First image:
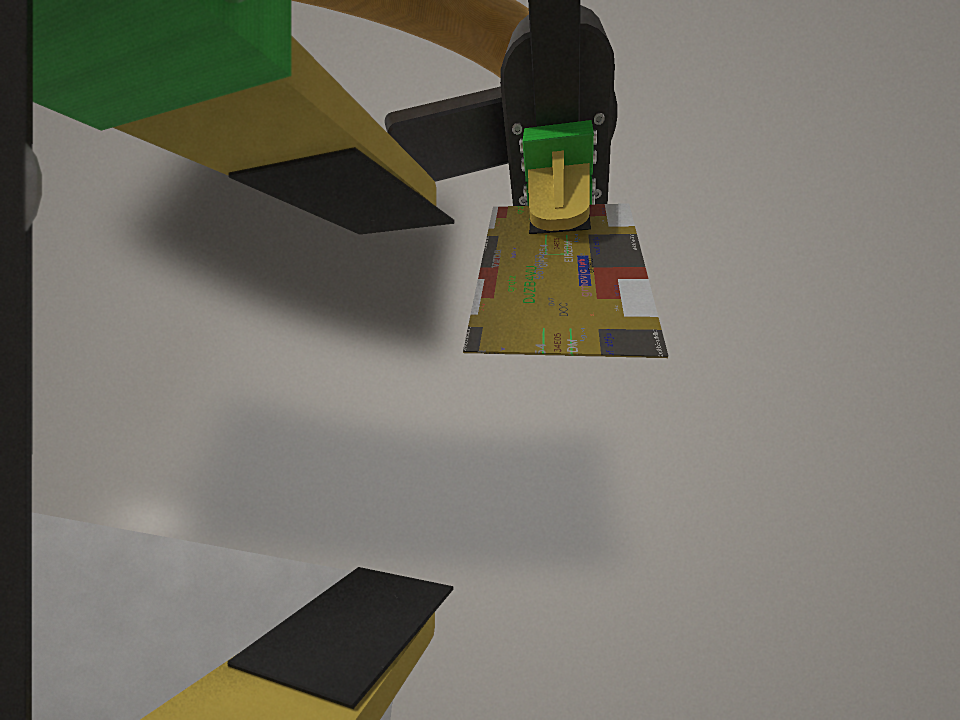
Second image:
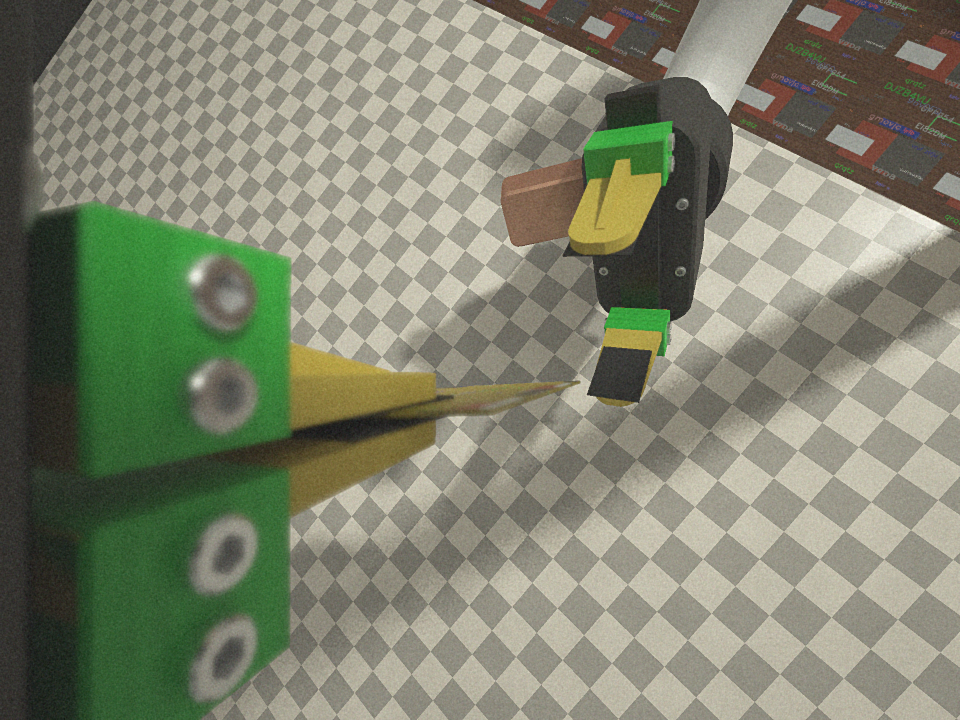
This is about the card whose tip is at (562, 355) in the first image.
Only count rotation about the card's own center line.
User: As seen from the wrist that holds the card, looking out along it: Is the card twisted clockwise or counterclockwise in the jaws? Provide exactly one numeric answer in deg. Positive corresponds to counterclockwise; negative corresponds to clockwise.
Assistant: +4

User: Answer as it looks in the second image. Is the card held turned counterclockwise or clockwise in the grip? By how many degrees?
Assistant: 4° counterclockwise

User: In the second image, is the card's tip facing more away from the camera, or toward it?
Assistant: away

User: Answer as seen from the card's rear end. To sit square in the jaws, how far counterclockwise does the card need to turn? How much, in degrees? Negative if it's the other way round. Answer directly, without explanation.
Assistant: -4
